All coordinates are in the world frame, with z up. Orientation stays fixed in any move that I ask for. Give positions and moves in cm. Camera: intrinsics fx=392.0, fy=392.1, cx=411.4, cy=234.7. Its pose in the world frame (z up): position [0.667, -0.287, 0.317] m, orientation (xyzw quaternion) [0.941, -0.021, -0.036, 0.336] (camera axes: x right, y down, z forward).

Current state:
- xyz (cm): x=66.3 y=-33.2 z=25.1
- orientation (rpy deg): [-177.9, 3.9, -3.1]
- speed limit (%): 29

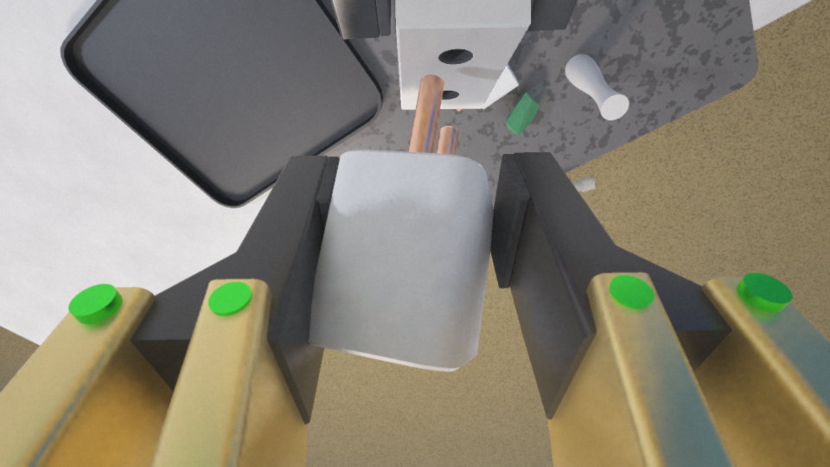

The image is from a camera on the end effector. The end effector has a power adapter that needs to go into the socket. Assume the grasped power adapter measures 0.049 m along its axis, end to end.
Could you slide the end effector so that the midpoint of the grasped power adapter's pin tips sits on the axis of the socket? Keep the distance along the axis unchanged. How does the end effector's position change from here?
x=0.2 y=0.2 z=0.2

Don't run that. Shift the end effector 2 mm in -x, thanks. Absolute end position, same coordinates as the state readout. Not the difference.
x=66.1 y=-33.2 z=25.1

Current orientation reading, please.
[-177.9, 3.9, -3.1]
